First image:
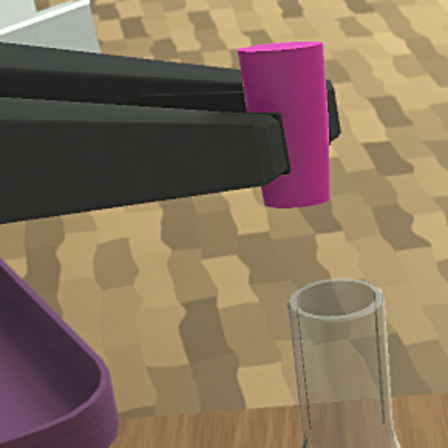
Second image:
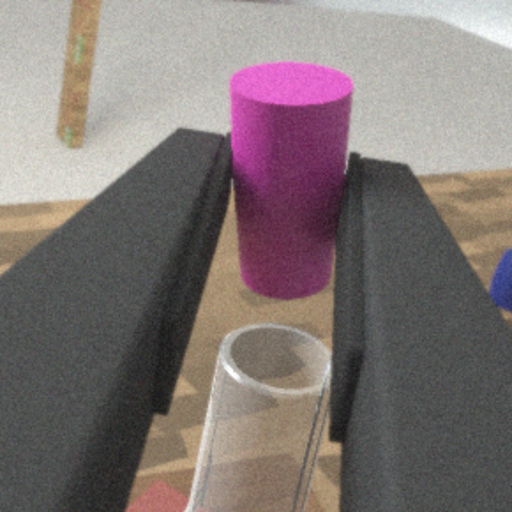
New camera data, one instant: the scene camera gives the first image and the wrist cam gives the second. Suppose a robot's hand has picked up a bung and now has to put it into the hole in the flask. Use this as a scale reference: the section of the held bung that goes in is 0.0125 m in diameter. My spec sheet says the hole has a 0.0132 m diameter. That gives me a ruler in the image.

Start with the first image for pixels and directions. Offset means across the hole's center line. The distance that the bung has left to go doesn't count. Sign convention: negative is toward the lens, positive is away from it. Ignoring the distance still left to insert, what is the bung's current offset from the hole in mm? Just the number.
4.7

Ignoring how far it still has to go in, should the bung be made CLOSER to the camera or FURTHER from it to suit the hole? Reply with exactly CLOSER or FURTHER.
CLOSER

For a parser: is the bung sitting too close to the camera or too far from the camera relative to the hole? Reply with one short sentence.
It is too far from the camera.

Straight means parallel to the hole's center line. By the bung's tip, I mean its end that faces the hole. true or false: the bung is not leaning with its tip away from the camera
true

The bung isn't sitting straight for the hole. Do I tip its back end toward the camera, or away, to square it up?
Toward

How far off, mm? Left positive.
4.7 mm
